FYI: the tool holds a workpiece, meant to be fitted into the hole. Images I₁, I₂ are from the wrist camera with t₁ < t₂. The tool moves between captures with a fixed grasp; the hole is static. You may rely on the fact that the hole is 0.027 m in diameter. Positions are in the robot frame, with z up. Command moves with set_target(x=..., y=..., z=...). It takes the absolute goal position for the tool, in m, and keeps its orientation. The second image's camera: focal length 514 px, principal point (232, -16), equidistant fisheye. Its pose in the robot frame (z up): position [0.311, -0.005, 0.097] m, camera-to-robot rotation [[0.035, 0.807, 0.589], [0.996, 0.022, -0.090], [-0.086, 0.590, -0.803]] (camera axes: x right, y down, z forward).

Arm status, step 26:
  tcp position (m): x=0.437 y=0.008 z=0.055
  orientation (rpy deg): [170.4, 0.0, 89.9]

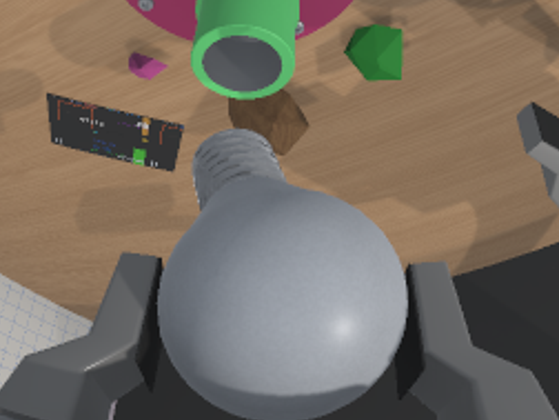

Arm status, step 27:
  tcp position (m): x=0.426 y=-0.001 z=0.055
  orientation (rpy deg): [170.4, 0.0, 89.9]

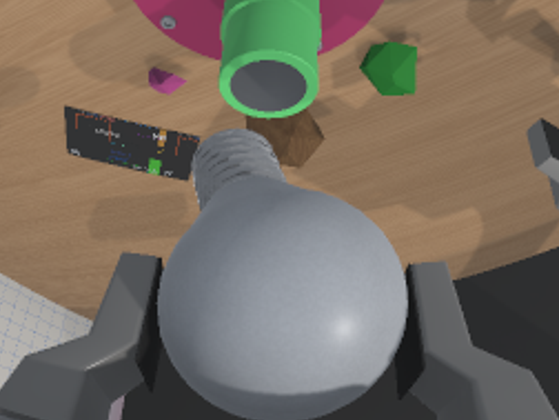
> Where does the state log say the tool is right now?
x=0.426 y=-0.001 z=0.055
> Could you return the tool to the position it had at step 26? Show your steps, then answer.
Now at x=0.426 y=-0.001 z=0.055
Move by x=0.011 y=0.009 z=0.000
x: 0.426 + 0.011 = 0.437
y: -0.001 + 0.009 = 0.008
z: 0.055 + 0.000 = 0.055
Final answer: set_target(x=0.437, y=0.008, z=0.055)
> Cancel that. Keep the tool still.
set_target(x=0.426, y=-0.001, z=0.055)
